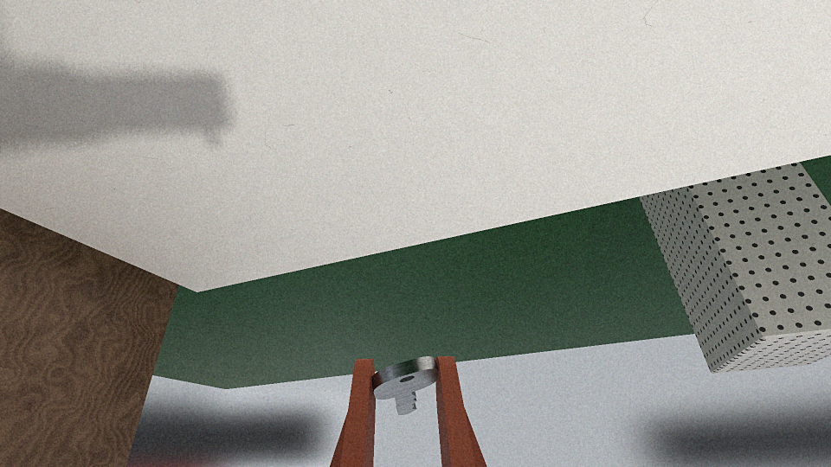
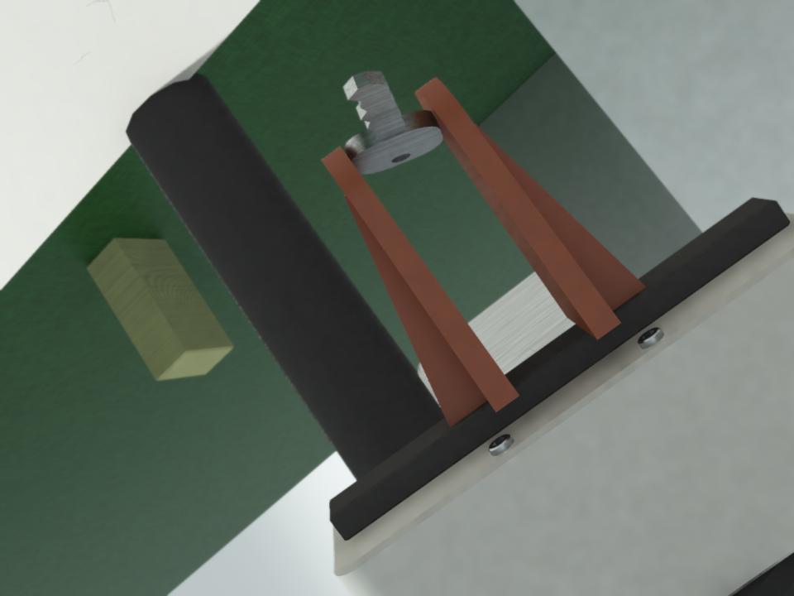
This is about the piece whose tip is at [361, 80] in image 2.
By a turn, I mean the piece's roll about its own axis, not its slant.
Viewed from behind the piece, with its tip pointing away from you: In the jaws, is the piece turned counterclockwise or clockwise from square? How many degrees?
15° counterclockwise

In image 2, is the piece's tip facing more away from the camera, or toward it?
Toward

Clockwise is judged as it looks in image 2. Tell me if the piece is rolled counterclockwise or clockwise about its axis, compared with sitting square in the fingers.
Clockwise
